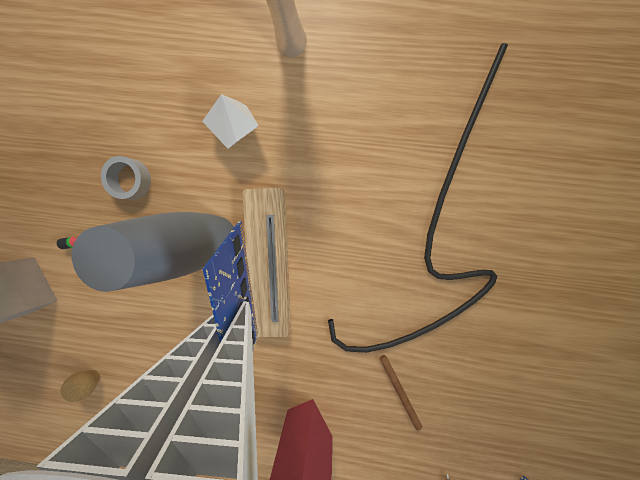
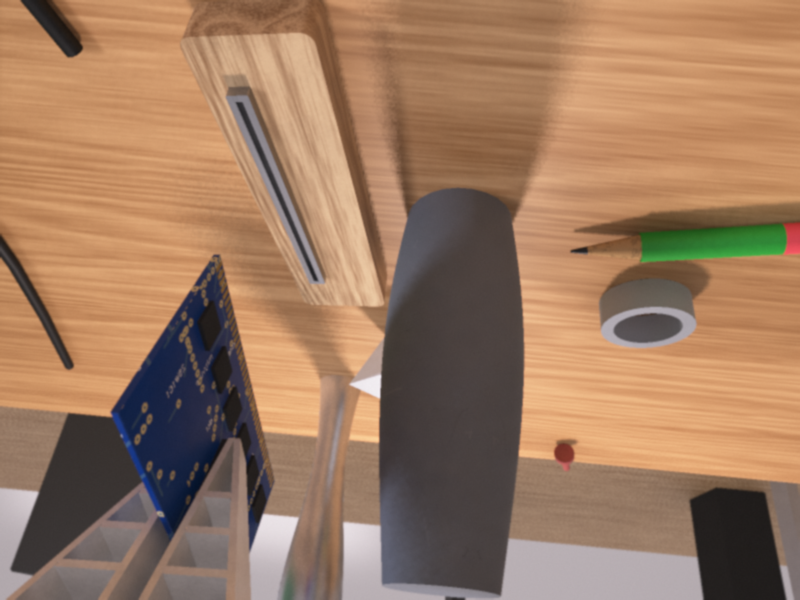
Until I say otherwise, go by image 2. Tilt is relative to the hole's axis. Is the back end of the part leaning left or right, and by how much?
Left, 9°

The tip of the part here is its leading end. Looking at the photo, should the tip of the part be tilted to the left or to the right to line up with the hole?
To the left.

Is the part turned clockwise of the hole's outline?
Yes.

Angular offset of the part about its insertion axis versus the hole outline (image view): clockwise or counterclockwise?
clockwise

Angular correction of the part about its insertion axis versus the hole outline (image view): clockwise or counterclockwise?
counterclockwise

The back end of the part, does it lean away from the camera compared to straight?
No

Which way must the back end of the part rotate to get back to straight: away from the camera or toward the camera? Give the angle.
Away from the camera, 20°

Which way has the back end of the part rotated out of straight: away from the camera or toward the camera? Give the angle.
Toward the camera, 20°

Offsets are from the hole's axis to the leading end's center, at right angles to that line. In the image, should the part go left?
Yes

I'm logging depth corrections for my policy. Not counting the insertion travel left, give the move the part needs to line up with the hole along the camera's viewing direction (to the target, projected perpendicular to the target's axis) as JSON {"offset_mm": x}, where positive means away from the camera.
{"offset_mm": -2.9}

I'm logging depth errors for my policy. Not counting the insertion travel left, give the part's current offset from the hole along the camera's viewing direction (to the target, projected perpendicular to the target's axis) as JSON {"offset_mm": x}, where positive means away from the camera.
{"offset_mm": 2.9}

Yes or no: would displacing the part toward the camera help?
Yes
